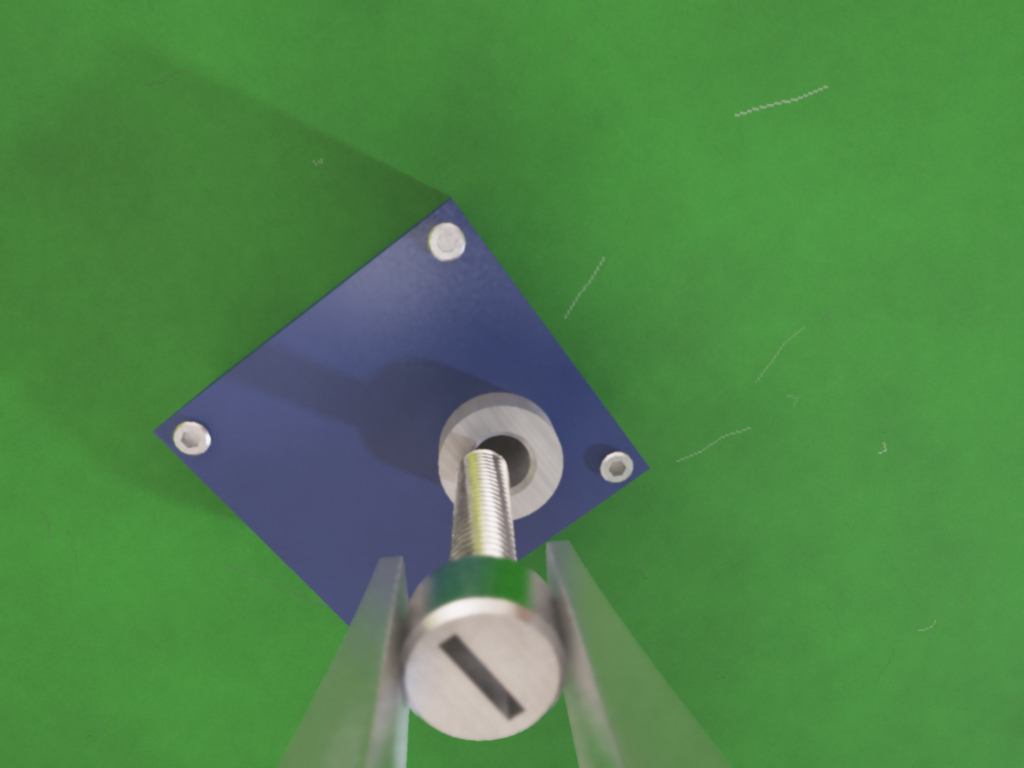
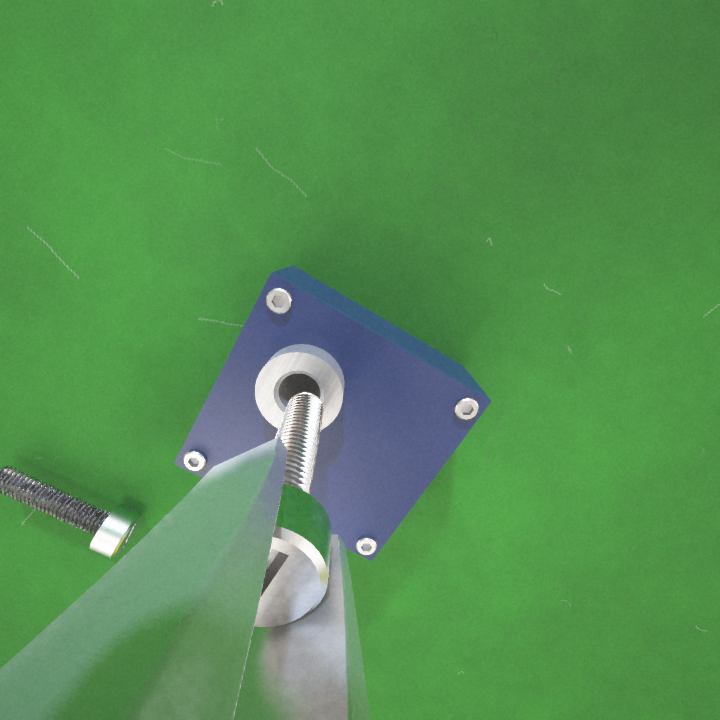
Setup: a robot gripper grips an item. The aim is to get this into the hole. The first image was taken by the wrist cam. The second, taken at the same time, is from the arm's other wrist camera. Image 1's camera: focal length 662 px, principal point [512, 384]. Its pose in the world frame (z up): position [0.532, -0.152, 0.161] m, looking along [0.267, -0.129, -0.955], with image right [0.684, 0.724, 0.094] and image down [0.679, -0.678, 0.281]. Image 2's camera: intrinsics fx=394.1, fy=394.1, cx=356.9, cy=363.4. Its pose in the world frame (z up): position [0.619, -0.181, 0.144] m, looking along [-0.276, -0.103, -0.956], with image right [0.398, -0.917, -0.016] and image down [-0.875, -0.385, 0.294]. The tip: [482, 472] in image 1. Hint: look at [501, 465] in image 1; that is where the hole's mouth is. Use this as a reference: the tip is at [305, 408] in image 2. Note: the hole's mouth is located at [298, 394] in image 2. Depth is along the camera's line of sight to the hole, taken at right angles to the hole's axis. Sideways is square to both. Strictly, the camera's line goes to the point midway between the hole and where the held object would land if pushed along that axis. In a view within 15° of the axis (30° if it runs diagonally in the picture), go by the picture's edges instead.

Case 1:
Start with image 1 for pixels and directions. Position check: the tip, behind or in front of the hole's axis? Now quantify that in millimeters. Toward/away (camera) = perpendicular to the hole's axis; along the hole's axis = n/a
0 mm
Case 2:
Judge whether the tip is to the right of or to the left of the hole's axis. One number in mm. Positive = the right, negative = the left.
-4
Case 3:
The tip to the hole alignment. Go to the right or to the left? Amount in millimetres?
Right, 4 mm
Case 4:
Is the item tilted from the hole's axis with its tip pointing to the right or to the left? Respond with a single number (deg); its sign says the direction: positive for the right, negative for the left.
3
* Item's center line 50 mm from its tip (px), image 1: [482, 647]
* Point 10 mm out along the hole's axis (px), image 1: [505, 487]
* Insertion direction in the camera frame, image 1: [-0.09, -0.28, 0.95]
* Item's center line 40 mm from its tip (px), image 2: [279, 508]
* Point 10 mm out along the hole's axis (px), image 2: [292, 409]
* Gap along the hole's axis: 2 mm
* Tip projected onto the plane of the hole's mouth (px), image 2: [306, 405]
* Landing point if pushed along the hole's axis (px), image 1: [482, 468]
